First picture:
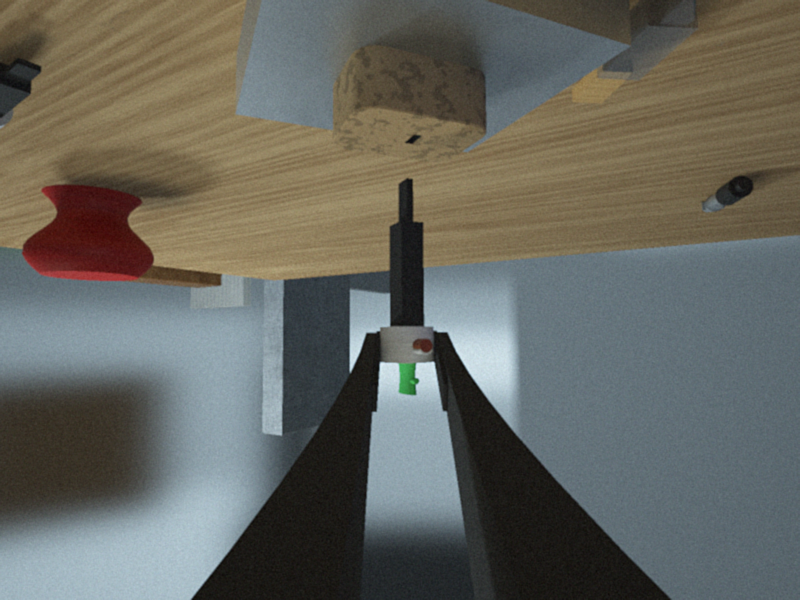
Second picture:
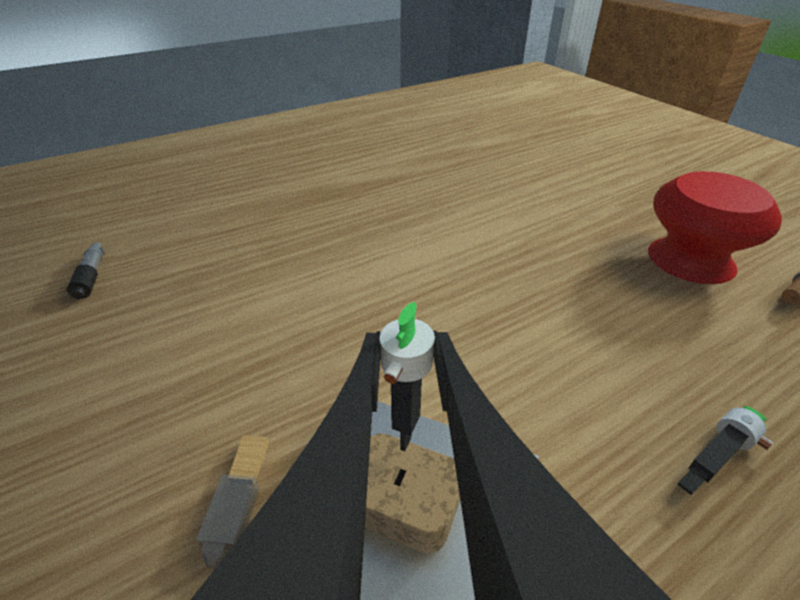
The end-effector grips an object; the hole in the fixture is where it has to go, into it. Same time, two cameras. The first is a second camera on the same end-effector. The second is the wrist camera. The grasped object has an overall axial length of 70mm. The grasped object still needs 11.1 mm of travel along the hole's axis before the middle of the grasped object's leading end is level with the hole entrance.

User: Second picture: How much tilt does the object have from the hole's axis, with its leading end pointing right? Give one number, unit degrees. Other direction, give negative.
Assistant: 0
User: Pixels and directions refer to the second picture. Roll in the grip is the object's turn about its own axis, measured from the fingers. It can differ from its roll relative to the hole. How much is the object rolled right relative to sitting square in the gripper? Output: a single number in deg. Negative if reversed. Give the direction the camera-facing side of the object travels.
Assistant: -23
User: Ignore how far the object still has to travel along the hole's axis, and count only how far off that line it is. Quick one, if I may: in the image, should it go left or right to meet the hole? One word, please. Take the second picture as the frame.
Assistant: left
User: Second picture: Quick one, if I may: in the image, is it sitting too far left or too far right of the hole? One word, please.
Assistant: right
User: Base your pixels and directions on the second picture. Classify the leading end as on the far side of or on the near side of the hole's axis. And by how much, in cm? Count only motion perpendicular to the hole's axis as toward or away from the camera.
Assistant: far side, 0.8 cm
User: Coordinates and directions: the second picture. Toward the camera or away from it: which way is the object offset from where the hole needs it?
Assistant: Away
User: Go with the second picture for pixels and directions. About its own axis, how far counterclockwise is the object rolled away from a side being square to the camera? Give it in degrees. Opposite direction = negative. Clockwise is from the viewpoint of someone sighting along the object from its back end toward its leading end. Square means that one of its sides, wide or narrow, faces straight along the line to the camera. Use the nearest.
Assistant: -22
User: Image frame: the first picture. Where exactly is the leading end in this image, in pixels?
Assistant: (405, 181)
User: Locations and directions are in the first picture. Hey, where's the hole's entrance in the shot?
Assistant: (413, 139)
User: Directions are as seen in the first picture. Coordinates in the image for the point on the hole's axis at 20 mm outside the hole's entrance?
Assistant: (413, 201)
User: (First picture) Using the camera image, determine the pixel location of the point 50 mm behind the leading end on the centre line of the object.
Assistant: (406, 332)
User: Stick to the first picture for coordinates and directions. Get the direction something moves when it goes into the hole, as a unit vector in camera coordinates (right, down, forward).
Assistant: [-0.01, -1.00, 0.07]
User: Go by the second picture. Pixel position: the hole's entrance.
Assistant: (400, 477)
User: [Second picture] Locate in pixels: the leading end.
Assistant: (405, 444)
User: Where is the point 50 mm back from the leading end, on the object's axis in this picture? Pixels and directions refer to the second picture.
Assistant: (406, 357)
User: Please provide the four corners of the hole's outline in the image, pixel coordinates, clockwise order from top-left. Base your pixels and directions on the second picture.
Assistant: (400, 468), (407, 470), (399, 486), (393, 484)
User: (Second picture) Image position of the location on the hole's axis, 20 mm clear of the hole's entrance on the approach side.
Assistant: (400, 448)
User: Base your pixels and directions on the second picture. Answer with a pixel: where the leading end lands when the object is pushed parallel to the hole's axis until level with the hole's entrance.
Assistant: (405, 459)
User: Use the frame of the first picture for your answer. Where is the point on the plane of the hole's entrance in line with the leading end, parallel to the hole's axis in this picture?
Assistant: (405, 148)
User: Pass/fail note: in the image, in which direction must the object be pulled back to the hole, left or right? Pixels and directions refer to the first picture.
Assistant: Right
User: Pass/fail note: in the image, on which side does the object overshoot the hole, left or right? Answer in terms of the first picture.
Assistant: Left
